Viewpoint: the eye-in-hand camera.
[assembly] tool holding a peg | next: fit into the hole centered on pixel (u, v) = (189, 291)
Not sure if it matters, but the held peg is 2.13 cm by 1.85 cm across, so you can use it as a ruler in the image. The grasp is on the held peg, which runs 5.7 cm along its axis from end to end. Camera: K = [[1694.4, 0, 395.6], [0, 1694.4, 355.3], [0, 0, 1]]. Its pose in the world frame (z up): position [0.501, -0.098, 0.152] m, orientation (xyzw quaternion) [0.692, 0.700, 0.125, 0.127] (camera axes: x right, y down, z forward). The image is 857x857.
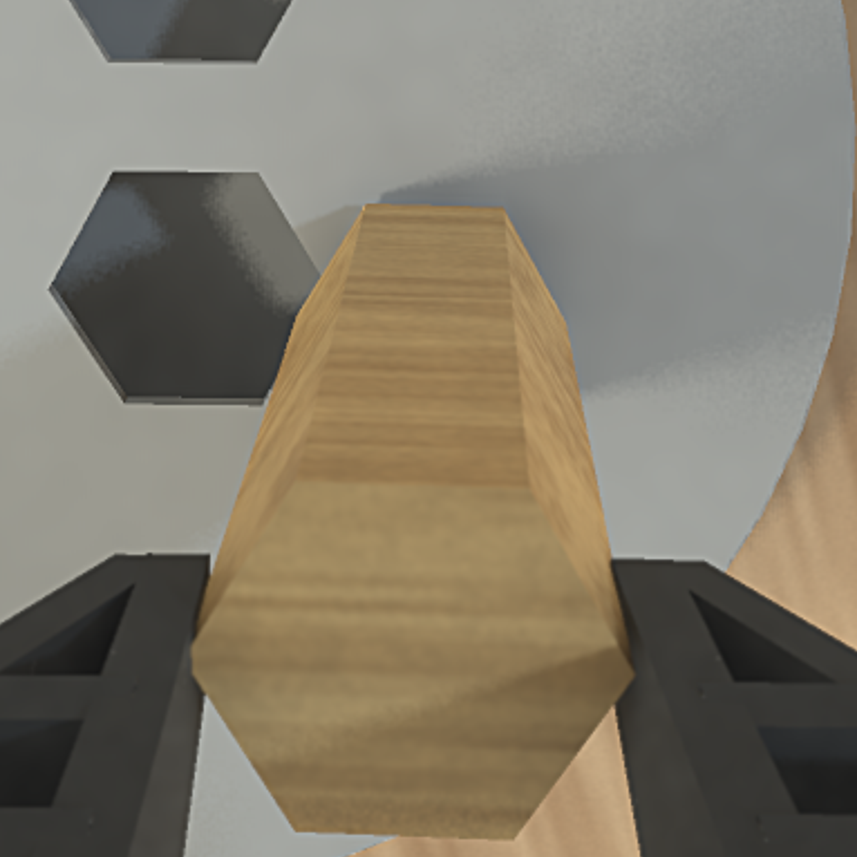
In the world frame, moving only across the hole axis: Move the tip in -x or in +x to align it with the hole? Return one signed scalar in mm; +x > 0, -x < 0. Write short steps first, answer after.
Move right ≈ -19.4 mm, along [0.16, 0.99, 0.00]
Move away from the camera ≈ 2.0 mm, along [0.99, -0.16, 0.00]
x: -19.4 × 0.16 + 2.0 × 0.99 = -1.1 mm
Answer: -1.1
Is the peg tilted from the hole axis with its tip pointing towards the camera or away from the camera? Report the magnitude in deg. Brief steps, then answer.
Tip at (431, 319)
50 mm back along its center line: (412, 599)
If it were straight, that would be at (445, 640)
The difference has a component of 34.7 px towards the camera
At about 17.22 px/mm, that's 34.7 / 17.22 = 2.0 mm
Its back end leans asin(2.0 / 50) = 2° that way, so its tip points away from the camera
Answer: Away, 2°
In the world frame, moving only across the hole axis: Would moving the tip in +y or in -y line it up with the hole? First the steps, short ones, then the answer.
Move right ≈ -19.4 mm, along [0.16, 0.99, 0.00]
Move away from the camera ≈ 2.0 mm, along [0.99, -0.16, 0.00]
y: -19.4 × 0.99 + 2.0 × -0.16 = -19.5 mm
Answer: -y
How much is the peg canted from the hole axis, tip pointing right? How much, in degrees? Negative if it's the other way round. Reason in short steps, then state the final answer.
Tip at (431, 319)
50 mm back along its center line: (412, 599)
If it were straight, that would be at (445, 640)
The difference has a component of 40.1 px left
At about 19.36 px/mm, that's 40.1 / 19.36 = 2.1 mm
Its back end leans asin(2.1 / 50) = 2° that way, so its tip points right
Answer: 2
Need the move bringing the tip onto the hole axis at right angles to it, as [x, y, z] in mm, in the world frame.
[-1.1, -19.5, 0.0]
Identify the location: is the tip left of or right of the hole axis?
Right
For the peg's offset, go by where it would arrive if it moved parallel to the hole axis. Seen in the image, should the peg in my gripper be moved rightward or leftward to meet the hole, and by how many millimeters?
Leftward, 19.4 mm
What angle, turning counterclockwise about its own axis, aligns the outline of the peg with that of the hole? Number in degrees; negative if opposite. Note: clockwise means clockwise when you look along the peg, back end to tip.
0
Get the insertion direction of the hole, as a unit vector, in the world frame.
[0.00, 0.00, -1.00]
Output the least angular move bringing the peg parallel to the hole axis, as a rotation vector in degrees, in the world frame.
[-2, 3, 0]
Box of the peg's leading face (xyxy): [305, 203, 558, 430]
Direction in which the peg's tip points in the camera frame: [0.04, -0.31, 0.95]
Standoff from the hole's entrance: 3.0 mm
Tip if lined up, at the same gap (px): (185, 303)
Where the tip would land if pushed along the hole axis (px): (430, 307)
